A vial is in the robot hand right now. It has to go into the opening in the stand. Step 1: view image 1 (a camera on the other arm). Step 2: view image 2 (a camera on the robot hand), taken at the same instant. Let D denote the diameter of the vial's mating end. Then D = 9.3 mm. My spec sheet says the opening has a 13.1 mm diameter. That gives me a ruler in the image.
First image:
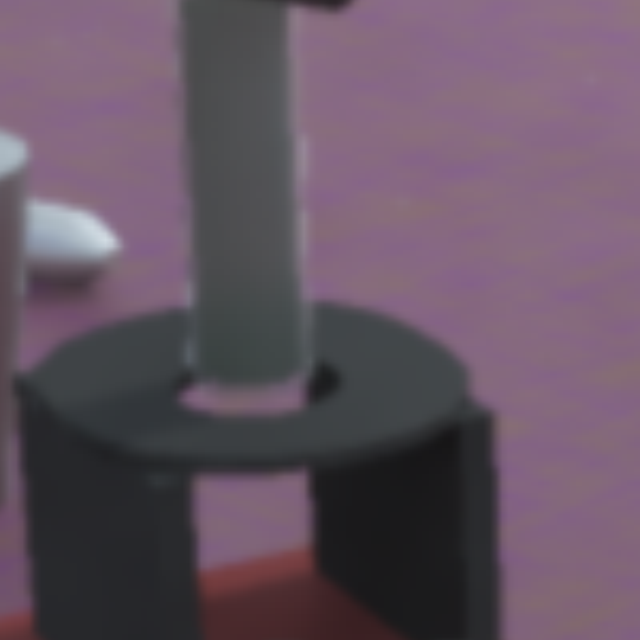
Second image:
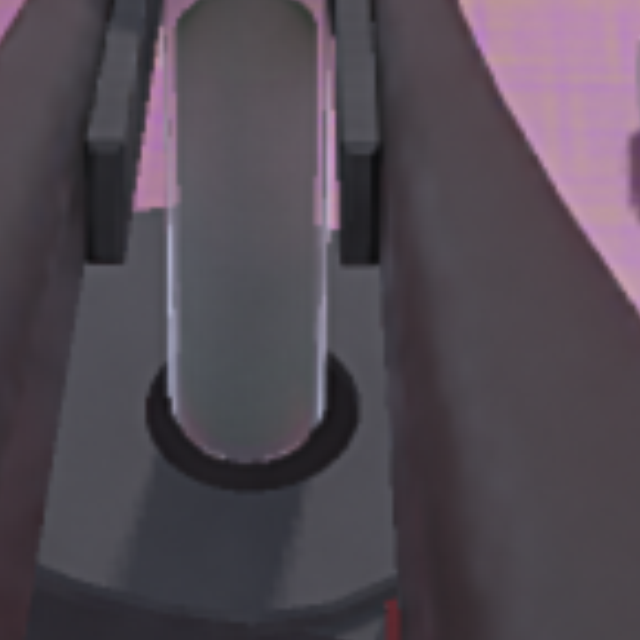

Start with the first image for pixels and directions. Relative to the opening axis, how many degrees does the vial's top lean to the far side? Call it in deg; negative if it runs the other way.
-1
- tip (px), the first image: (252, 381)
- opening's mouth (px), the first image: (257, 383)
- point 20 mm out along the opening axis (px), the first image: (243, 131)
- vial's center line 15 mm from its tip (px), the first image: (243, 194)
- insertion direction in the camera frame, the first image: [0.04, 0.93, 0.36]
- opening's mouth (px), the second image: (252, 407)
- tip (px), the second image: (248, 408)
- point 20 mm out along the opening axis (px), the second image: (245, 165)
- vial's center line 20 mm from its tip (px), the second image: (247, 168)
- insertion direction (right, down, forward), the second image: [0.02, 0.81, 0.58]
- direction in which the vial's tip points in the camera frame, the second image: [0.00, 0.81, 0.59]
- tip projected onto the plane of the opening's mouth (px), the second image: (248, 411)
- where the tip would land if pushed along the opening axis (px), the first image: (252, 383)
